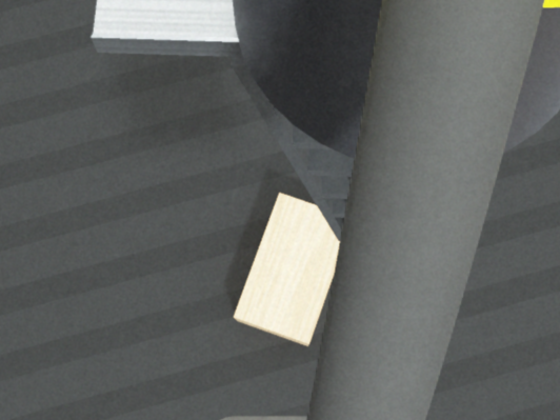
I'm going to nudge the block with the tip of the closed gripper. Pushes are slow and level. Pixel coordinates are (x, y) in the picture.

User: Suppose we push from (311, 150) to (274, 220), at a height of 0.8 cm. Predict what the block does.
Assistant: It slides, and turns counterclockwise by about 15° (seen from above).

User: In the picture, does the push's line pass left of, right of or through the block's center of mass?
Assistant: Left of it

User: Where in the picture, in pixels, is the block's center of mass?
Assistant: (293, 270)

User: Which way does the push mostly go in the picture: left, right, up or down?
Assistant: down
